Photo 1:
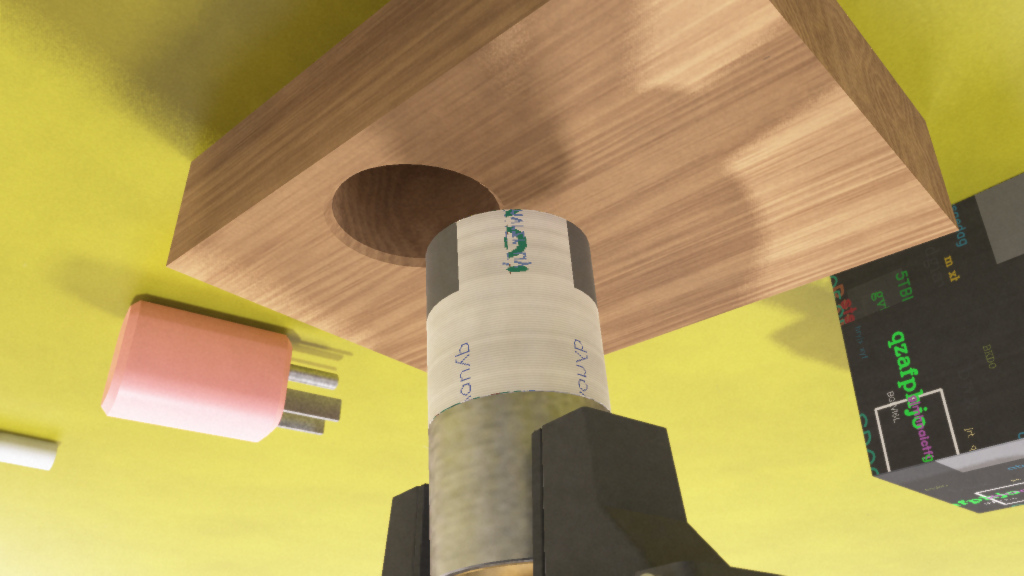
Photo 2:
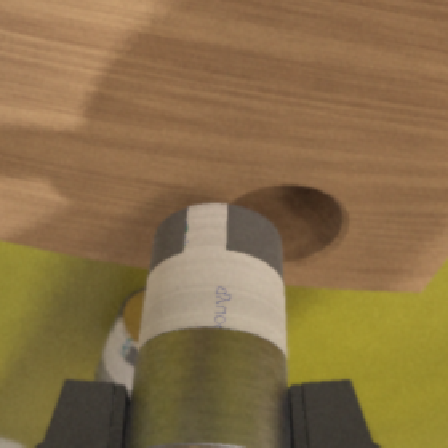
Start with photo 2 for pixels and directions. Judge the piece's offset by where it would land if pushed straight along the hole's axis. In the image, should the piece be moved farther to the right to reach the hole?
Yes
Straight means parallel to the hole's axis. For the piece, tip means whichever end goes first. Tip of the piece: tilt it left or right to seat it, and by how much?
Left by 2°
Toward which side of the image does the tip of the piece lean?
Right
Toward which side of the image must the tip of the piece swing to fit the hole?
Left
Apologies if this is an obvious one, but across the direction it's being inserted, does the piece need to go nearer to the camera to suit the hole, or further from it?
further
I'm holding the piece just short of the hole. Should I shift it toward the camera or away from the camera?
I should shift it away from the camera.
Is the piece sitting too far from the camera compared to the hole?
No
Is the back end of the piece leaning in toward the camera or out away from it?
toward
